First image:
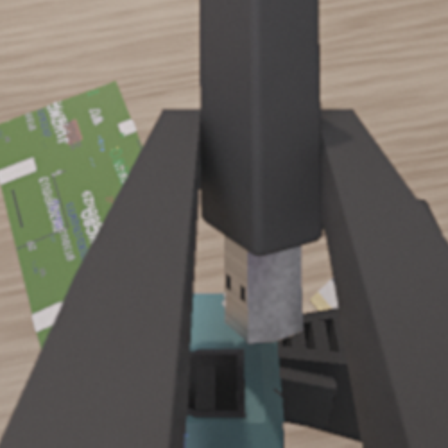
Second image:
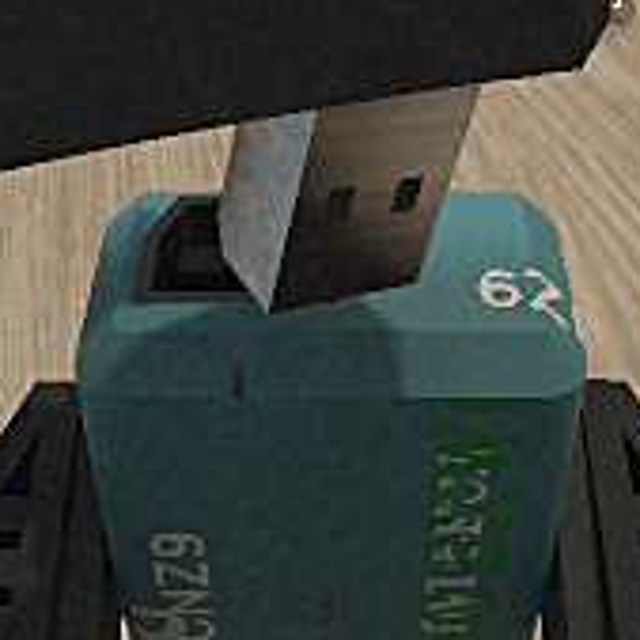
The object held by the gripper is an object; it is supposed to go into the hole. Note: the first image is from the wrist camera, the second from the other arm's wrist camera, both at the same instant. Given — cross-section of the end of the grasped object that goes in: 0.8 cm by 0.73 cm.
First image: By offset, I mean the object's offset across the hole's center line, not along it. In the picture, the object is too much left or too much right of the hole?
Too much right
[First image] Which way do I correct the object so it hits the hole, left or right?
left
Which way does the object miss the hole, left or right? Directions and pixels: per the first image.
right
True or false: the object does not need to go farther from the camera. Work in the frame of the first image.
True
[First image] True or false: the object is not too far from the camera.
False
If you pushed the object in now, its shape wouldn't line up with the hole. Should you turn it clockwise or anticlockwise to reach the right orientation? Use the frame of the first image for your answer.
Turn it clockwise.
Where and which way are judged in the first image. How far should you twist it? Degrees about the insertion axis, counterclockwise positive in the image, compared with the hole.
-31
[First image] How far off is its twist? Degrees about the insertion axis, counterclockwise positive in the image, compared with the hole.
+31
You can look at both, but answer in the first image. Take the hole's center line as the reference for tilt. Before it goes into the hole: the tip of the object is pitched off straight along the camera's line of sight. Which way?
Toward the lens
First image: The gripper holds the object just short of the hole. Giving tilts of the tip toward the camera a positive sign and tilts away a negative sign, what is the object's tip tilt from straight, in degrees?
+12°
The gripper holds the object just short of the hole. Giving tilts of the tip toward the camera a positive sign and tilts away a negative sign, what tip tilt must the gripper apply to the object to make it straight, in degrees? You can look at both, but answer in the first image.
-12°
